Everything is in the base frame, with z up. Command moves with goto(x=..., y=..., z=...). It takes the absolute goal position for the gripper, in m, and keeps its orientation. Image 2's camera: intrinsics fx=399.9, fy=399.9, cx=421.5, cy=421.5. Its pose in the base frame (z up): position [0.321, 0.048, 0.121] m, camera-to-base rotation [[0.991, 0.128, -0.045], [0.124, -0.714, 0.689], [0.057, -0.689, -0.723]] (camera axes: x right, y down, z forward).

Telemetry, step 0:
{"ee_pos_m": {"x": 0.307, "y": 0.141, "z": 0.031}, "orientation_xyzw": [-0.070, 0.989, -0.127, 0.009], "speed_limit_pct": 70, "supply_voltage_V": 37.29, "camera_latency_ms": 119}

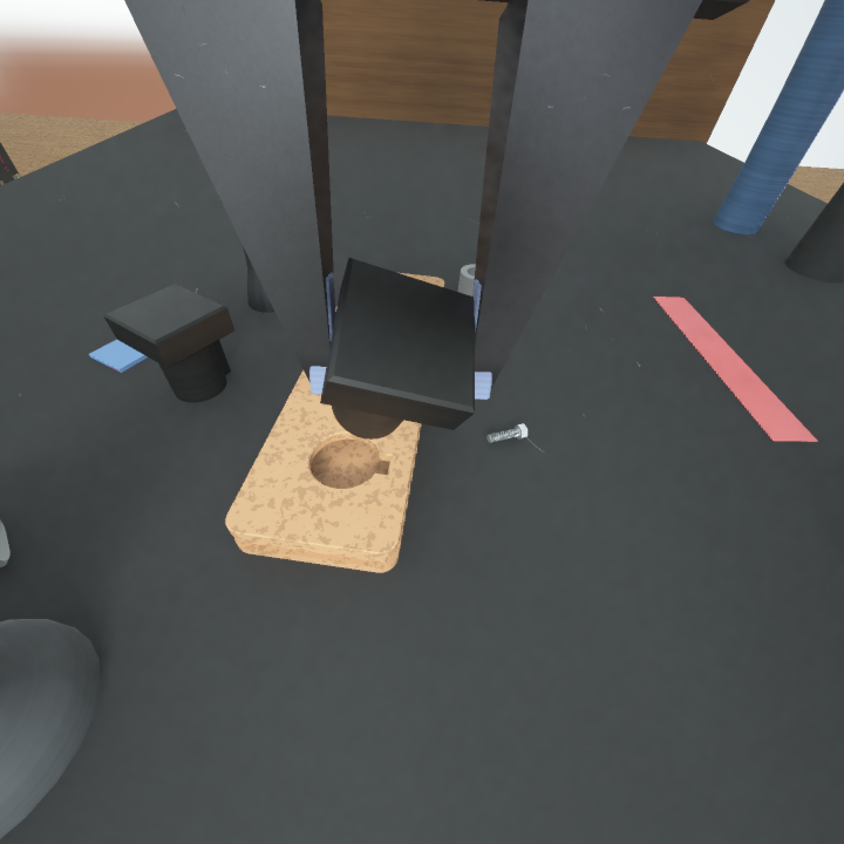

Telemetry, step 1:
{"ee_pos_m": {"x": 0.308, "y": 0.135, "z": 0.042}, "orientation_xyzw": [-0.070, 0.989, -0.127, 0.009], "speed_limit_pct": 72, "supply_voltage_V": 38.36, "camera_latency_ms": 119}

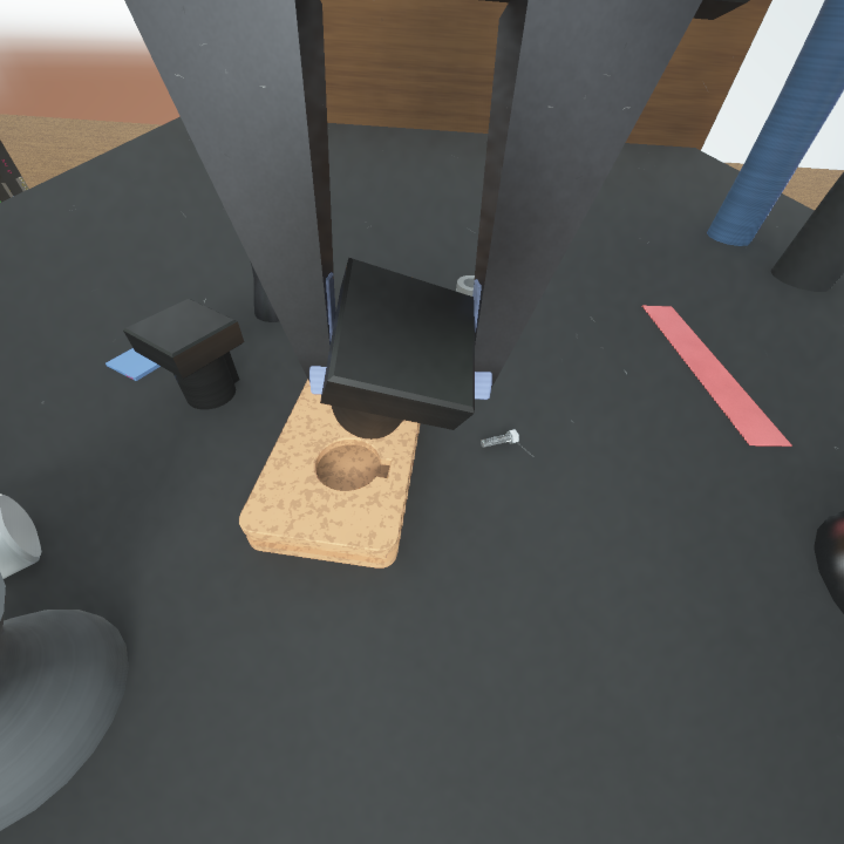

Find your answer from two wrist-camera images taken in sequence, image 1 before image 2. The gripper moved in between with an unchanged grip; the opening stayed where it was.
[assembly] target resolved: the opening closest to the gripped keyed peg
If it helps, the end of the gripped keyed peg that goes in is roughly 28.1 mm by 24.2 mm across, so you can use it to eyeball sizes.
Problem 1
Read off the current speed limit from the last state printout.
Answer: 72%

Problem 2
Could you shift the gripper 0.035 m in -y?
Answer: goto(x=0.308, y=0.100, z=0.042)

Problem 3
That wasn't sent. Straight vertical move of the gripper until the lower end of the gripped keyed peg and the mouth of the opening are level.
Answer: goto(x=0.308, y=0.135, z=-0.001)
